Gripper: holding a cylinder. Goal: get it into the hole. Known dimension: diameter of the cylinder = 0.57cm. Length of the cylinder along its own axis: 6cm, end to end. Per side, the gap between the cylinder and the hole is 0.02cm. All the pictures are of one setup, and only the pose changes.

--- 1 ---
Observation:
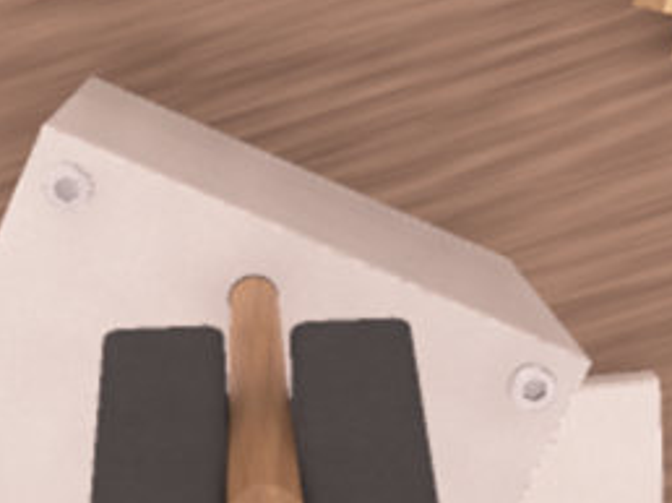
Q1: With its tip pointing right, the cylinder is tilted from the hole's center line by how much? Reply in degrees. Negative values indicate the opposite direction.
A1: 0
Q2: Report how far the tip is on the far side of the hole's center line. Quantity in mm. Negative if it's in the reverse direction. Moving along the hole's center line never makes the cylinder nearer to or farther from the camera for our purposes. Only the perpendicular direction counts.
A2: 0.0
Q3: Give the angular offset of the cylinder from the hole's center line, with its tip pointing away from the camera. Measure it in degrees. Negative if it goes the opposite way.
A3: 0
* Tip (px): (254, 300)

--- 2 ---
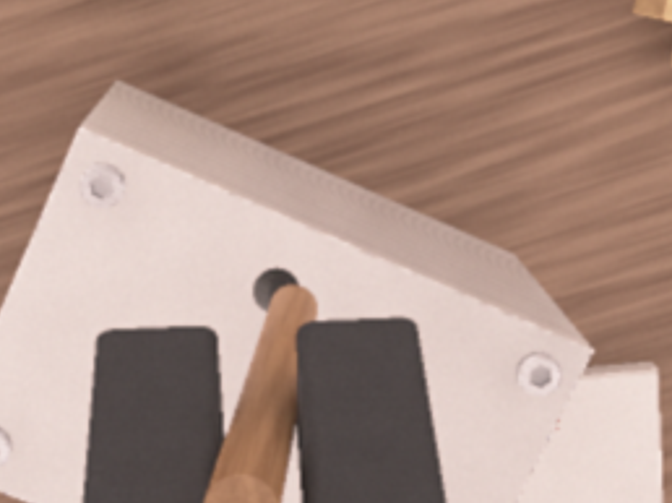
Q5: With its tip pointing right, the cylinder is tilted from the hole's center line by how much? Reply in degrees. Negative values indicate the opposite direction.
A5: 6
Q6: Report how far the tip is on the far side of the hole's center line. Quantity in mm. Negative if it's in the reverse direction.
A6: -0.6
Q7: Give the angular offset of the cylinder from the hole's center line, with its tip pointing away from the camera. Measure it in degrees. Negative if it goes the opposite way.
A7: 2
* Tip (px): (294, 308)

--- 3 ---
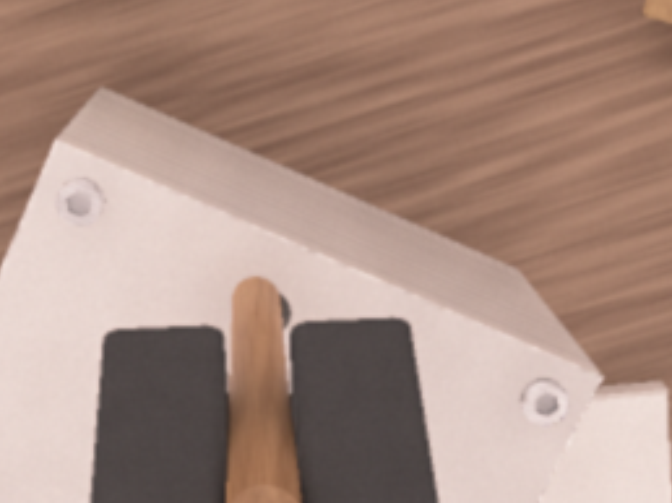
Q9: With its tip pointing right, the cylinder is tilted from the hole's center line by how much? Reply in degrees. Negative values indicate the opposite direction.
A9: 0
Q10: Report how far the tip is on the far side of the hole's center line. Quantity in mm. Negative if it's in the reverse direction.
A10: -1.8
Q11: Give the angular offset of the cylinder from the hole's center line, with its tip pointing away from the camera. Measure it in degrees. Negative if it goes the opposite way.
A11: 0
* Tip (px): (255, 299)

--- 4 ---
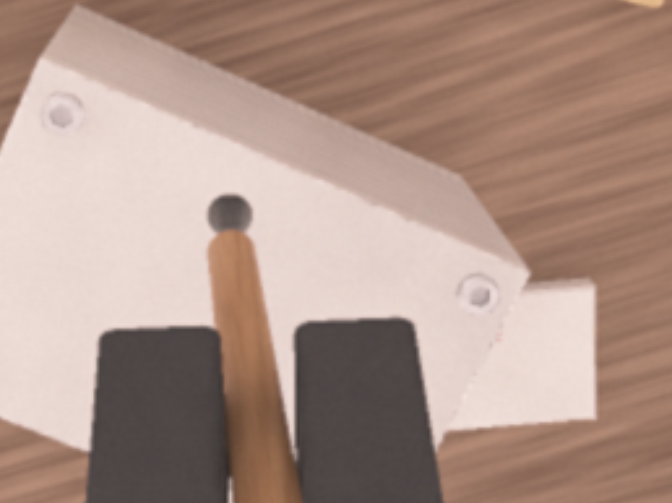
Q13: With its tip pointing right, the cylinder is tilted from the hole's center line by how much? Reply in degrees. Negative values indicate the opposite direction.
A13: -2
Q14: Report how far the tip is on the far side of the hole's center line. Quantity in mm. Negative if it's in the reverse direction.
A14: -1.5
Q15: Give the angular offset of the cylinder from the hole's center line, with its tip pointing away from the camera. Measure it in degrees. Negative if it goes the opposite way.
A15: -6
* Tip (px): (231, 252)

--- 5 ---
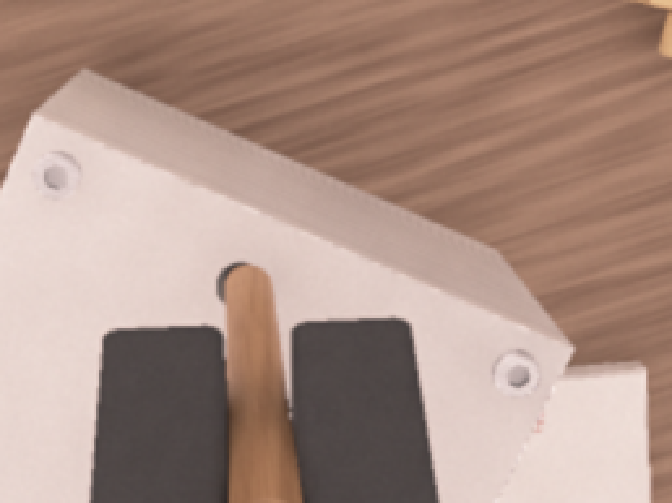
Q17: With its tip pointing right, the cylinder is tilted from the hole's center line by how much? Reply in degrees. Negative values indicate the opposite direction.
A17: -1
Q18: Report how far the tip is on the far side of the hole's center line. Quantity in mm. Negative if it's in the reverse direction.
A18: -0.6
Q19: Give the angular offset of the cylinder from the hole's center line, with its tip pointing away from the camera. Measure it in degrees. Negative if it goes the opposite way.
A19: -2
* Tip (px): (249, 288)

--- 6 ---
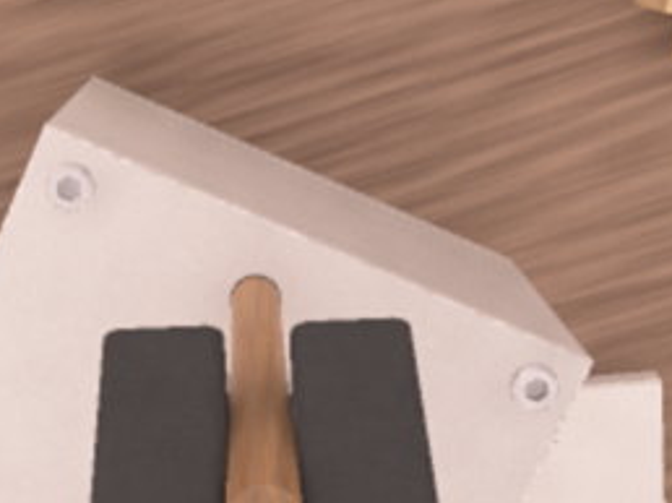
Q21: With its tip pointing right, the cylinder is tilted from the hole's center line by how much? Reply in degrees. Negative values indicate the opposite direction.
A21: 0
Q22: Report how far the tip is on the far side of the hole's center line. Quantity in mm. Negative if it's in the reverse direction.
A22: 0.0
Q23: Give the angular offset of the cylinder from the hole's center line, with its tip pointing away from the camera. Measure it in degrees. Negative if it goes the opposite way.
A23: 0
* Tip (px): (255, 300)
